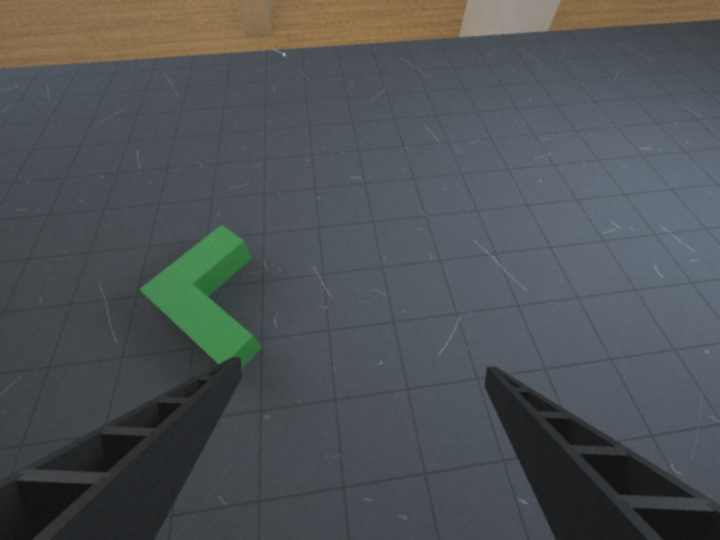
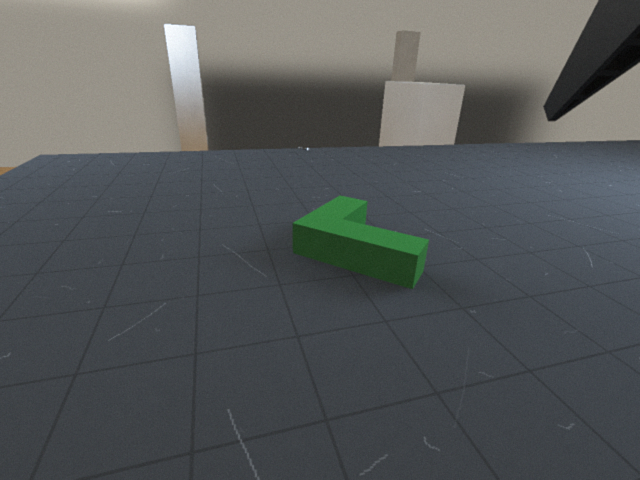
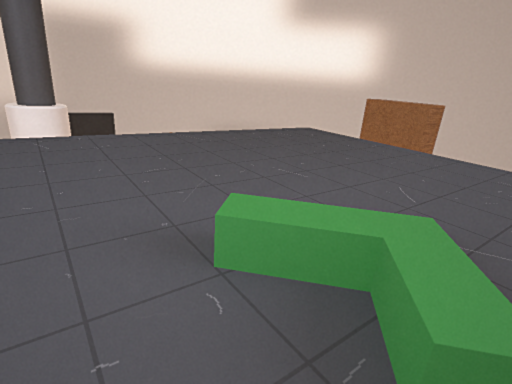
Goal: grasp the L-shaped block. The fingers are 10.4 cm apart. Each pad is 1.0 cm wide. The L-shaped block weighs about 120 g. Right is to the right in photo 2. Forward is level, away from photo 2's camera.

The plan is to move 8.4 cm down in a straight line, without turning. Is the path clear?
Yes
